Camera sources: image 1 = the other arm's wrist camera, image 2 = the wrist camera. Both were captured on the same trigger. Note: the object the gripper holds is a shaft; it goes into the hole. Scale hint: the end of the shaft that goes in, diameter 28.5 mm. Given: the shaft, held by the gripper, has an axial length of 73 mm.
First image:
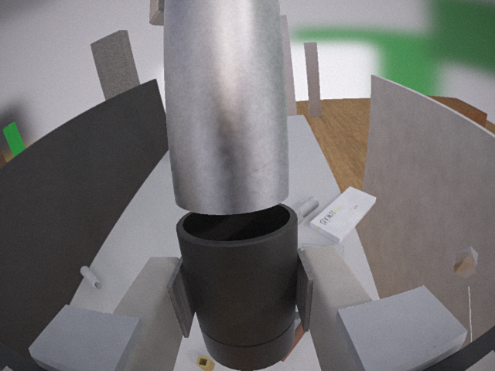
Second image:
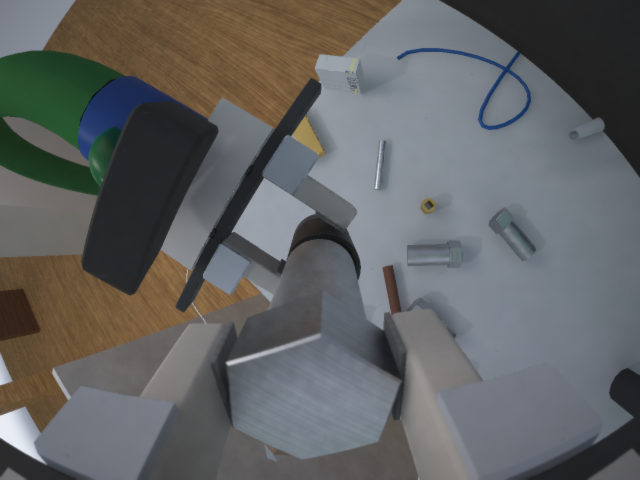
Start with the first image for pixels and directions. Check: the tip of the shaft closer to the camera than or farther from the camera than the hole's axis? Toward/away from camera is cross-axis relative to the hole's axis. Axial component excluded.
Closer
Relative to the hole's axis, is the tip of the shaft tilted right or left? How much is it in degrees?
1° left
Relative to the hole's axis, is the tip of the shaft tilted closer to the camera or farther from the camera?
Farther
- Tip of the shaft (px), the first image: (231,193)
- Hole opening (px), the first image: (236,216)
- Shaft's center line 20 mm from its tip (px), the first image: (226,112)
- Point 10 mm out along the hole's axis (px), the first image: (232,180)
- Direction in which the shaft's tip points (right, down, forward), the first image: [0.05, 0.96, 0.26]
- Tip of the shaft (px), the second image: (319,272)
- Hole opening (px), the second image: (323,270)
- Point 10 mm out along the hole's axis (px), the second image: (323,278)
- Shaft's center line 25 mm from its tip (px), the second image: (317,300)
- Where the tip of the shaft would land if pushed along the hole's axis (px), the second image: (319,266)
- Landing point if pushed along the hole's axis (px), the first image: (234,219)
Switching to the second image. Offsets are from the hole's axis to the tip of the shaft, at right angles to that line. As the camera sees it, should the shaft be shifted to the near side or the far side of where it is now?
the far side
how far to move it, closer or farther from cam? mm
farther, 1 mm
